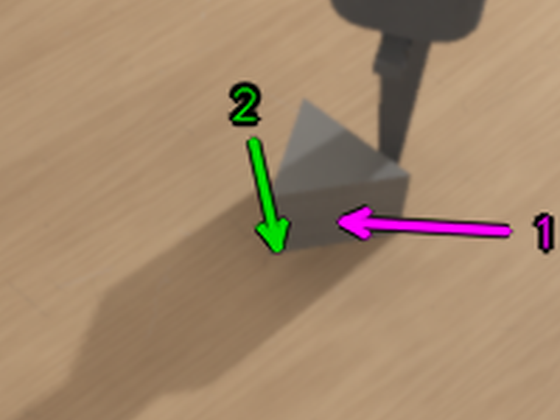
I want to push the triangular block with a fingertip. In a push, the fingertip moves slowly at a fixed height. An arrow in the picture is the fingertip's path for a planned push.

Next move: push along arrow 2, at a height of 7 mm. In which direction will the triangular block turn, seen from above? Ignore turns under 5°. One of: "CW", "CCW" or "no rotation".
CCW

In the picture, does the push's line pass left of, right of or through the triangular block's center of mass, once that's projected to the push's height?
Left of it

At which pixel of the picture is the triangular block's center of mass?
(324, 186)

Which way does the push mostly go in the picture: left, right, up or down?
down

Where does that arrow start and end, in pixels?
From (253, 142) to (277, 246)
